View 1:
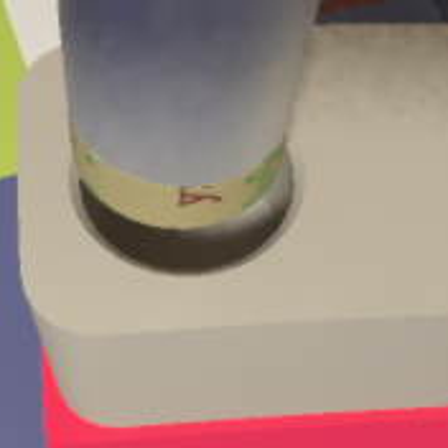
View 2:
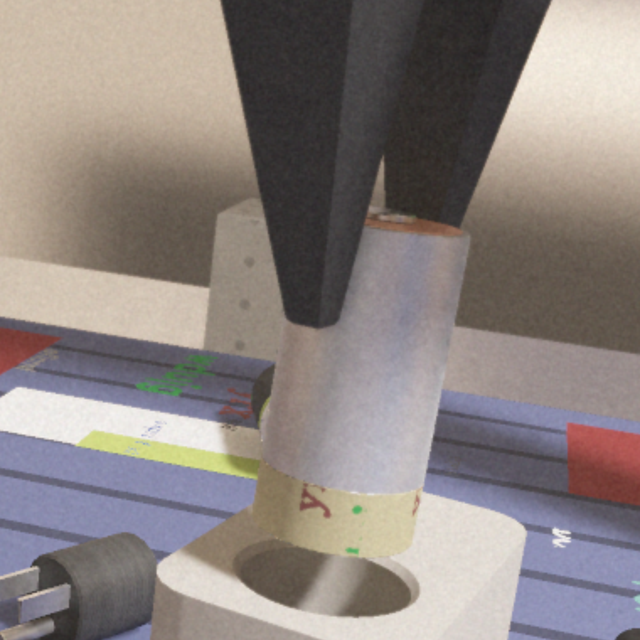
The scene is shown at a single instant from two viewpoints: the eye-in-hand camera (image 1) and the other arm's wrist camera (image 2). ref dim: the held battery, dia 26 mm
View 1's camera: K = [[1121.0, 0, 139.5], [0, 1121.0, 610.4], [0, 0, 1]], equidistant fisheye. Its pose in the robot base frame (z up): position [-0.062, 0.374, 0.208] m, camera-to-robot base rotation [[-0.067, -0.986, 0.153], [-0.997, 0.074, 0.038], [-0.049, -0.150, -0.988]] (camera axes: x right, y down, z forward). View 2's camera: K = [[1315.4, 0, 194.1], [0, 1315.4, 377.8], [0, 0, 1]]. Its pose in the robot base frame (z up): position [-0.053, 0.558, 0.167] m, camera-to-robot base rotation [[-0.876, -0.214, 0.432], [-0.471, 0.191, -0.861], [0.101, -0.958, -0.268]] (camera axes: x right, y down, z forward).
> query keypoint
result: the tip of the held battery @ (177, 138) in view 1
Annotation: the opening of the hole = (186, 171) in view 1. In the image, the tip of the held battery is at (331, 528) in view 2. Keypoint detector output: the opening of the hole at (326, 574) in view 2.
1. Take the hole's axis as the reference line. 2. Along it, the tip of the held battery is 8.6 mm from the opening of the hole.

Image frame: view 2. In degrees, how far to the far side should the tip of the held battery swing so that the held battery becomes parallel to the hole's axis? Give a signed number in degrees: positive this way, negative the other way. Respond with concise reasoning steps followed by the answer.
If it were straight, the held battery would be seen about 69° from end-on
It's seen about 71° from end-on
Its tail end leans 71 - 69 = 2° to the far side, so its tip points to the near side
=> +2
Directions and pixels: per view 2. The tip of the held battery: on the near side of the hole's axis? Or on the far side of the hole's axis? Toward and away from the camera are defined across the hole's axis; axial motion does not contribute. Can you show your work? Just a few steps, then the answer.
View 2: tip at (331, 528), hole at (326, 574)
View 1: tip at (177, 138), hole at (186, 171)
Let g be the gap along the axis, d the offset away from view 2's camera, and s the offset to the right in view 2
s ≈ -0.2 mm
In view 2 it looks 7.5 mm out along the axis: 0.92 g + 0.39 d = 7.5
In view 1 it looks -1.1 mm across the axis (right is positive): 0.92 d + 0.4 s = -1.1
Solving: g = 8.6 mm, d = -1.1 mm
=> near side
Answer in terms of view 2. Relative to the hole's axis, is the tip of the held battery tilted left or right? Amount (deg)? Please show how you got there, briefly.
Tip at (331, 528)
50 mm back along its center line: (385, 219)
If it were straight, that would be at (374, 219)
The difference has a component of 11.3 px right
At about 6.68 px/mm, that's 11.3 / 6.68 = 1.7 mm
Its tail end leans asin(1.7 / 50) = 2° that way, so its tip points left
=> left, 2°
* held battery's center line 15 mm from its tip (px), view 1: (182, 68)
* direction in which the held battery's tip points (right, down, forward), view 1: [0.00, 0.14, 0.99]
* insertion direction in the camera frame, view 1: [0.05, 0.15, 0.99]
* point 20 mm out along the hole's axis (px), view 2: (342, 459)
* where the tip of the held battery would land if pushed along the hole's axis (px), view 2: (324, 577)
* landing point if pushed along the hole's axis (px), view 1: (178, 173)
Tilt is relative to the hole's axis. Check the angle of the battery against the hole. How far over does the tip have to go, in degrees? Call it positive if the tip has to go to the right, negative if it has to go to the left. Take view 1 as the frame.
+3°
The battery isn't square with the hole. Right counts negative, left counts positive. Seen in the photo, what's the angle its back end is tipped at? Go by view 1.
-3°
